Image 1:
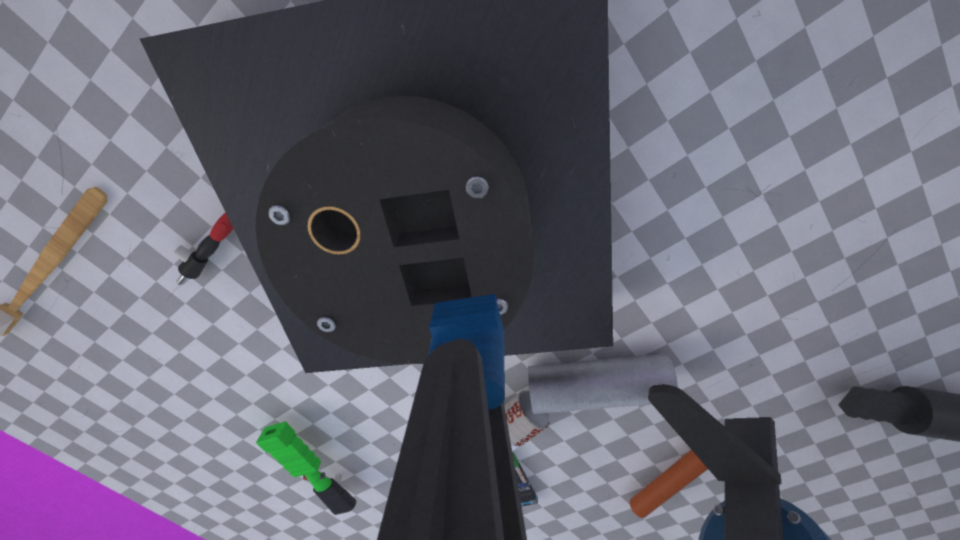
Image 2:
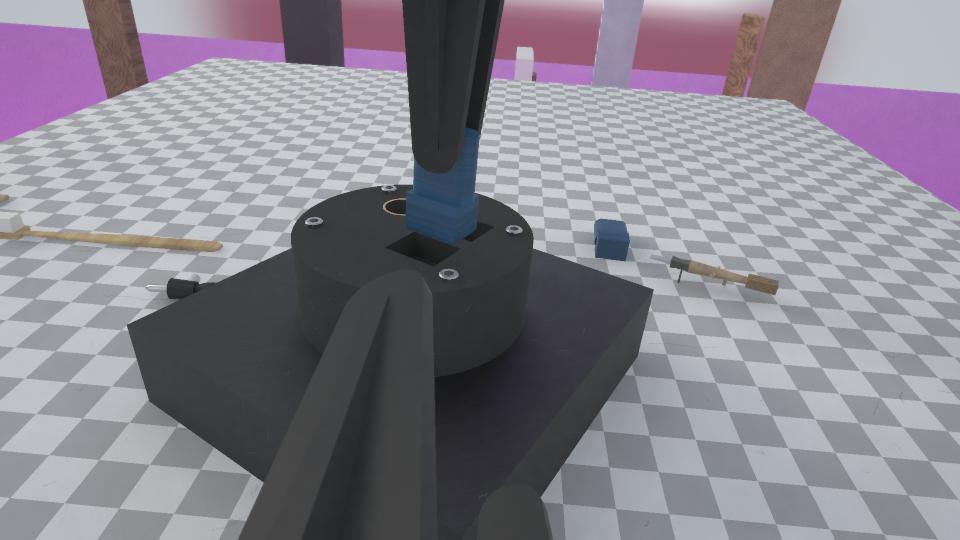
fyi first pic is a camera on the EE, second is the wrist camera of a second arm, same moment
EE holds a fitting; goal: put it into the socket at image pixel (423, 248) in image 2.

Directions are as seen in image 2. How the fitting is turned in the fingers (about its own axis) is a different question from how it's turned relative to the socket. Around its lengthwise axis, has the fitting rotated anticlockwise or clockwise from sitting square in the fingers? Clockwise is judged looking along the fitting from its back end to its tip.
clockwise
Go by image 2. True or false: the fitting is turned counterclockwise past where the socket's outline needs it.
True
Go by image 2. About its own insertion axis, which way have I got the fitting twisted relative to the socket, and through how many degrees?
Counterclockwise, through 2 degrees.
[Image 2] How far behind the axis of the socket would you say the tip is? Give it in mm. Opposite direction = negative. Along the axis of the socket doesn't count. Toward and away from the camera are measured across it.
-11.5
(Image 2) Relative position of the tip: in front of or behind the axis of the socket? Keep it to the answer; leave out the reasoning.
in front
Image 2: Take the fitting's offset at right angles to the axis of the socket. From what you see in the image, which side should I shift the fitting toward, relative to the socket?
The left
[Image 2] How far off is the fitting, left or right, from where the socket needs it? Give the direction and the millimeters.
6.1 mm right
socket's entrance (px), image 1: (436,282)
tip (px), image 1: (469,315)
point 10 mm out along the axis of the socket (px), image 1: (432,299)
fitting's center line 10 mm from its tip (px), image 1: (468,335)
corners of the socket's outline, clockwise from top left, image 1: (398,265), (463,257), (472,299), (411,306)
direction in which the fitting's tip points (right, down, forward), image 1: [0.04, -0.49, 0.87]
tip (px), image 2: (441,229)
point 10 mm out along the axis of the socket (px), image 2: (423,223)
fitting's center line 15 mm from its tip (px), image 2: (443,188)
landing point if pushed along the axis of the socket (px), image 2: (440,263)
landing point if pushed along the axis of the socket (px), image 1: (472,292)
